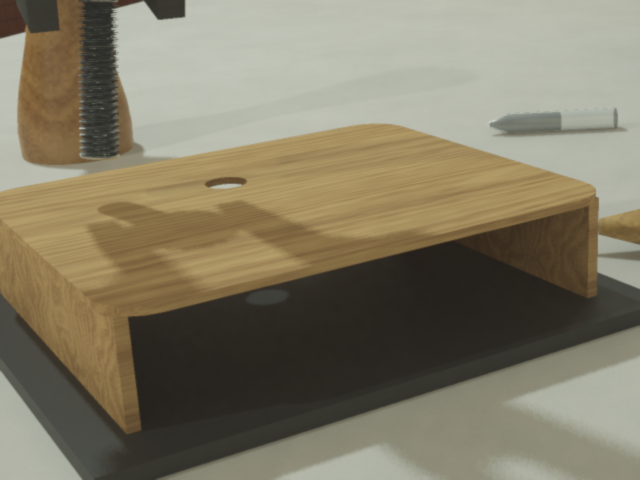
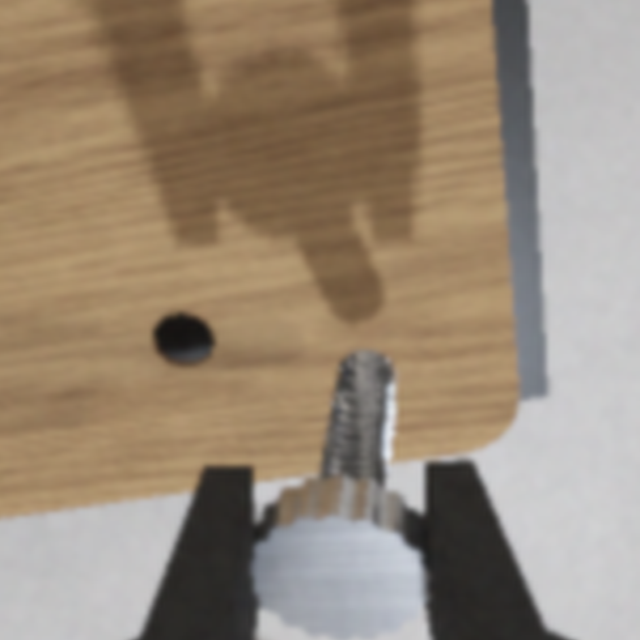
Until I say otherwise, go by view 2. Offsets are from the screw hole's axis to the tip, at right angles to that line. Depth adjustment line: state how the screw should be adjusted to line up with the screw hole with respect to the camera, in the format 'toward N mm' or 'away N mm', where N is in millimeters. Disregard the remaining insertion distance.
away 3.7 mm
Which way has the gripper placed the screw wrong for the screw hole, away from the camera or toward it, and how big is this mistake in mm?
Toward the camera, 3.7 mm.
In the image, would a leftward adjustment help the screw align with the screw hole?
Yes
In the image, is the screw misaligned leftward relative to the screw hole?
No
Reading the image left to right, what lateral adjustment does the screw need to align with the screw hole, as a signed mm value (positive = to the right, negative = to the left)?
-31.2 mm
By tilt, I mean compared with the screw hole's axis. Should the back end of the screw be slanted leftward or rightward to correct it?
It should be slanted rightward.
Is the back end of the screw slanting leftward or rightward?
It slants leftward.
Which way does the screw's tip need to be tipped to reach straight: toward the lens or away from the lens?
Away from the lens, by 4°.
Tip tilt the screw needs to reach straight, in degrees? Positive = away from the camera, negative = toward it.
+4°
